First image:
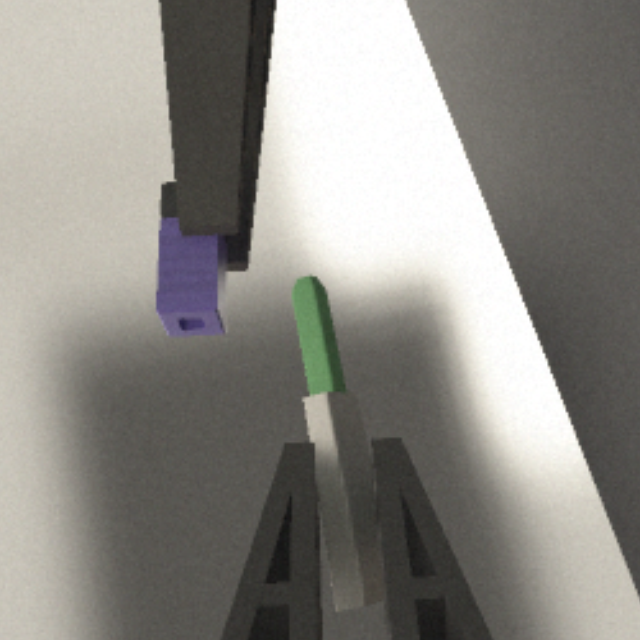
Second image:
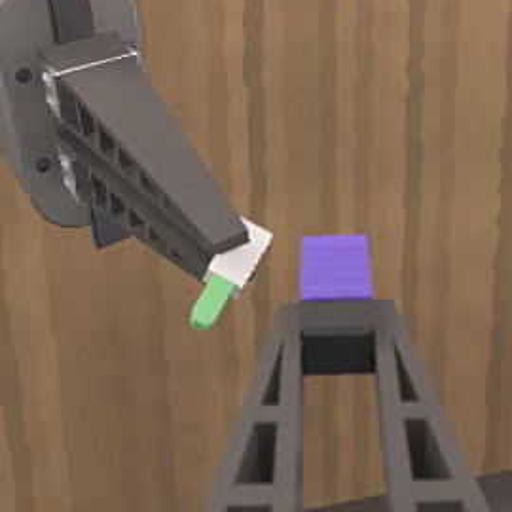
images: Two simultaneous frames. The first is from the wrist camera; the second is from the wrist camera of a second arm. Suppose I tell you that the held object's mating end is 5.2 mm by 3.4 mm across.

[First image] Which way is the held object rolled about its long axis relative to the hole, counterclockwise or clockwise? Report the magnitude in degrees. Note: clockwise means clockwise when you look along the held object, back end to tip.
28° counterclockwise

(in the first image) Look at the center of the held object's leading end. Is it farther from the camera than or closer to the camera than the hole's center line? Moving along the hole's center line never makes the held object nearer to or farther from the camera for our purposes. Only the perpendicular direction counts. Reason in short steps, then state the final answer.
The first image: tip at [307, 278], hole at [191, 324]
The second image: tip at [198, 326], hole at [334, 256]
Let g be the gap along the axis, d the offset away from the first image's camera, and s the offset to the right in the first image
s ≈ 17.2 mm
In the first image it looks -6.1 mm out along the axis: 0.94 g + 0.35 d - 0.02 s = -6.1
In the second image it looks -28.3 mm across the axis (right is positive): 0.99 d + 0.11 s = -28.3
Solving: g = 5.2 mm, d = -30.5 mm
Answer: closer

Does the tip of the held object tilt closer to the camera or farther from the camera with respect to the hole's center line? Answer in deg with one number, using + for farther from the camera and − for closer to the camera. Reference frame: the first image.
-10
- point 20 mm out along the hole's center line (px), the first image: [189, 450]
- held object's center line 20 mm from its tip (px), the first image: [336, 430]
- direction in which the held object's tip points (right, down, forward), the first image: [-0.18, -0.91, 0.38]
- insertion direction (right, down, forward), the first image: [-0.03, -0.84, 0.55]
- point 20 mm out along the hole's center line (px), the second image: [332, 196]
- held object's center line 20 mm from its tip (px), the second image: [228, 273]
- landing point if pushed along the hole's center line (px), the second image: [194, 345]
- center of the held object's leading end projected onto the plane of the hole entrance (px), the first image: [305, 243]

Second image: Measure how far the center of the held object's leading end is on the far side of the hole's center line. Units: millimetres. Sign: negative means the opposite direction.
24.2
